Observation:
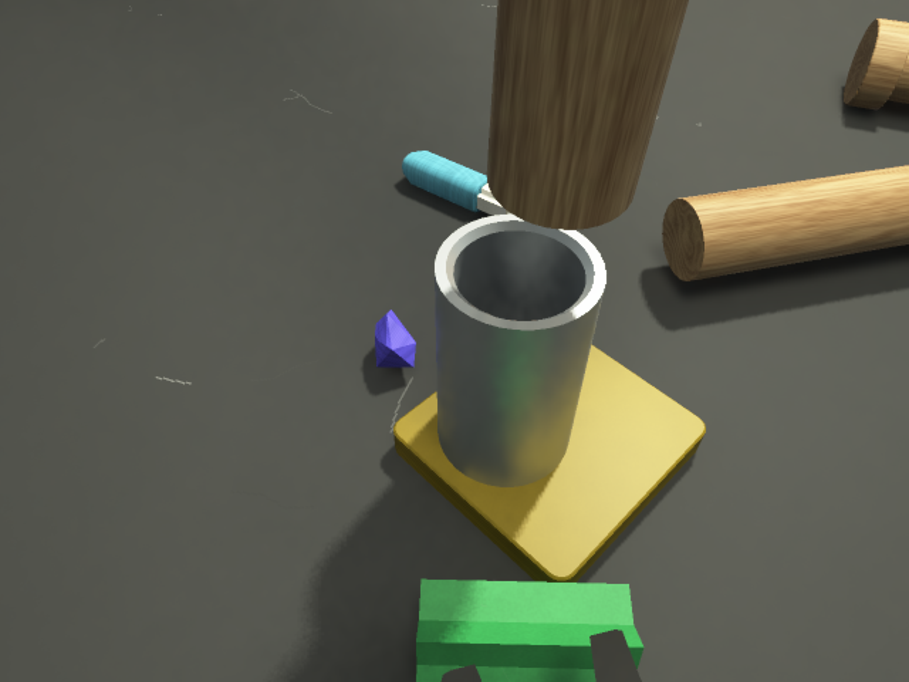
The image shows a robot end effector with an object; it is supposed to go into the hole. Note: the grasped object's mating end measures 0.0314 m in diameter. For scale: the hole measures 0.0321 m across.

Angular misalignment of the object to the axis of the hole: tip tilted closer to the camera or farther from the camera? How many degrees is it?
farther, 4 degrees
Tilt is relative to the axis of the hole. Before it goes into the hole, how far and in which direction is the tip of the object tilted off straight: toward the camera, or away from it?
4° away from the camera
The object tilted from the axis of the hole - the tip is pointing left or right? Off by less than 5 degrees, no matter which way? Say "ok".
ok
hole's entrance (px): [520, 267]
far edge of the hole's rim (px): [526, 225]
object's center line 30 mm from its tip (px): [583, 44]
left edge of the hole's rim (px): [454, 259]
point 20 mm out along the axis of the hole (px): [527, 199]
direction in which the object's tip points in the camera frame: [-0.03, 0.62, 0.78]
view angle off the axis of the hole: 48 degrees
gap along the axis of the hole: 26.1 mm
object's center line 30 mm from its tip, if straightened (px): [580, 38]
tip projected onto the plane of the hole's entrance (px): [547, 270]
